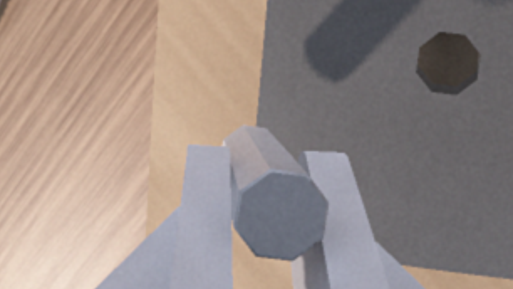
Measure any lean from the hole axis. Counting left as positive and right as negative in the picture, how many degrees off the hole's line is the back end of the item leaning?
-11.3°

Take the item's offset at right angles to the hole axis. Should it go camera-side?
Yes.

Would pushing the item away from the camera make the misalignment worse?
Yes

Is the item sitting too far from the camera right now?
Yes

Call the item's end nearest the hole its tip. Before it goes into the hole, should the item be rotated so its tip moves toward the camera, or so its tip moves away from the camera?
It should be rotated so its tip moves toward the camera.

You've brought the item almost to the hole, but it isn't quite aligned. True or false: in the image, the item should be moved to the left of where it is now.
False

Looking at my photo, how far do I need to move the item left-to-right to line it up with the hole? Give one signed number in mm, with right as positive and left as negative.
+20.0 mm

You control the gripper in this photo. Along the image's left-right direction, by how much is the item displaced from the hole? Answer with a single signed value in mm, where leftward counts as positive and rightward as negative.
+20.0 mm
